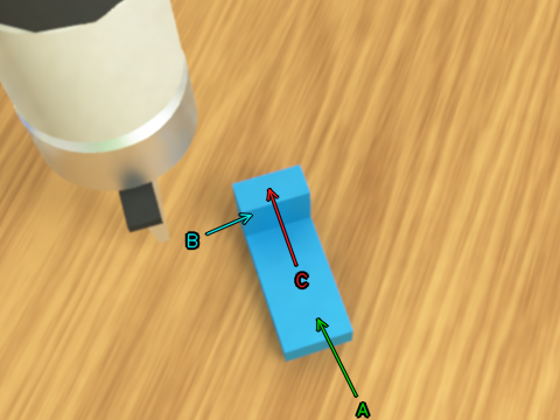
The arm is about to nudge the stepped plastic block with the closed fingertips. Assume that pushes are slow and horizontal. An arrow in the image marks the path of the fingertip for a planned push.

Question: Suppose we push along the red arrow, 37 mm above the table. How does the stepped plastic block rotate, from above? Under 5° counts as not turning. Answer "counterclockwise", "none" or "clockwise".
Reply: none
